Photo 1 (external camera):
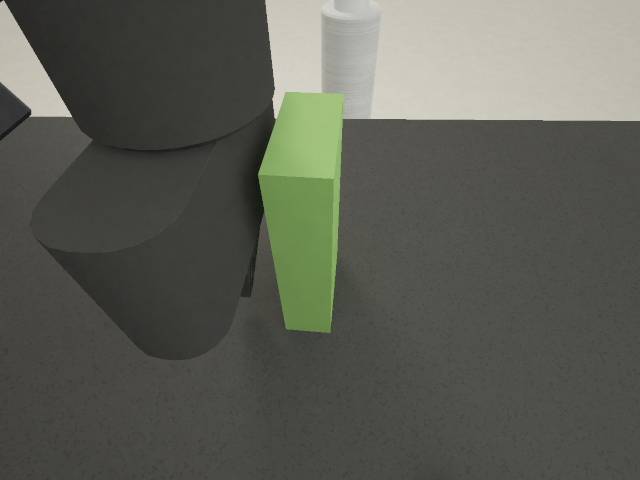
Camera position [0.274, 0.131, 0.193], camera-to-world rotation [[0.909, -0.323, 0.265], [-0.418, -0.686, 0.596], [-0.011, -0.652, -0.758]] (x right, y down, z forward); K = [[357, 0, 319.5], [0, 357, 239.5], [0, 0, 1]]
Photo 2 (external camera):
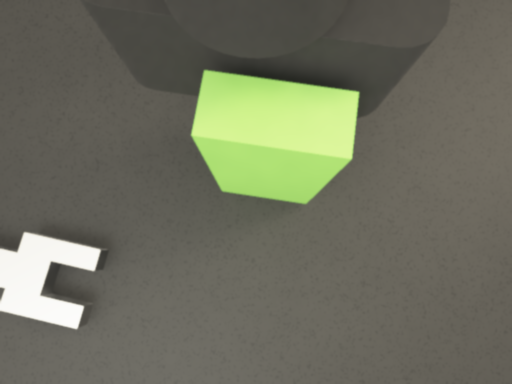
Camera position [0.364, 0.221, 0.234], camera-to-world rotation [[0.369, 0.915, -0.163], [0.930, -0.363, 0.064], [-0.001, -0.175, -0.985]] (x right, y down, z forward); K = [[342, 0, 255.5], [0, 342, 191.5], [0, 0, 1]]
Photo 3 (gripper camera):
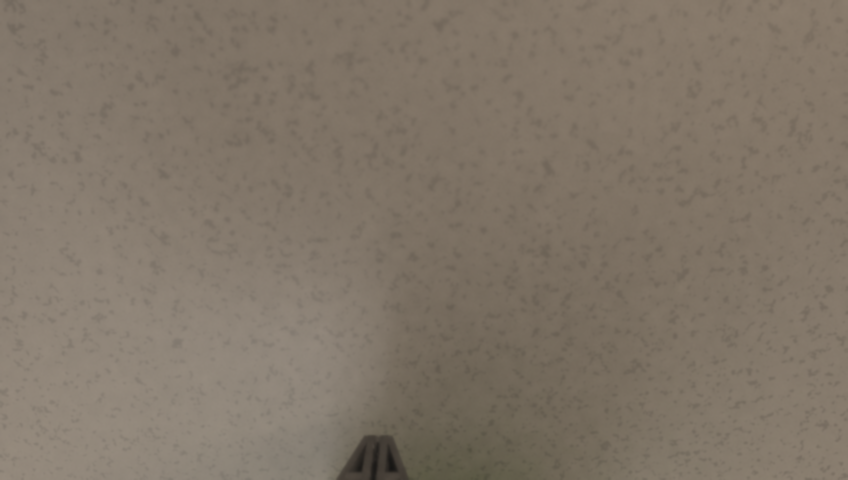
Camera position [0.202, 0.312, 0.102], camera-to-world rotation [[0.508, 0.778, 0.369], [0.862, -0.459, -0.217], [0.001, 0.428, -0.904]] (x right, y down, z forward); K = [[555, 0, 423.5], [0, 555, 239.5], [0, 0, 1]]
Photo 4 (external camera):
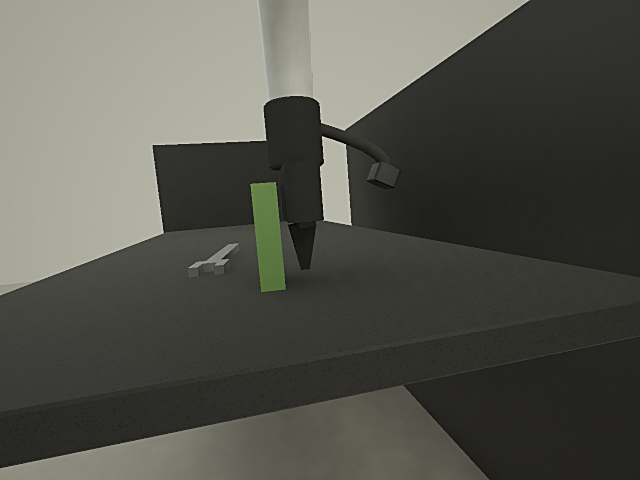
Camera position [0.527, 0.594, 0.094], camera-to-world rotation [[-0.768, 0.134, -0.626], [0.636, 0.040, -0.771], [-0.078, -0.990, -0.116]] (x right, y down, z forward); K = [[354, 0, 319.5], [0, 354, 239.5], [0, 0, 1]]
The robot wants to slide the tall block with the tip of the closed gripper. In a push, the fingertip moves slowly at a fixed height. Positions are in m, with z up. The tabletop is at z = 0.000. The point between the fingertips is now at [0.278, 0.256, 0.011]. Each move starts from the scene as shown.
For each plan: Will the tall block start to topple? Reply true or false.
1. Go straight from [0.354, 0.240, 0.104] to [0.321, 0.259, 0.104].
true
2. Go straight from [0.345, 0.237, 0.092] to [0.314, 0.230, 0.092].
true
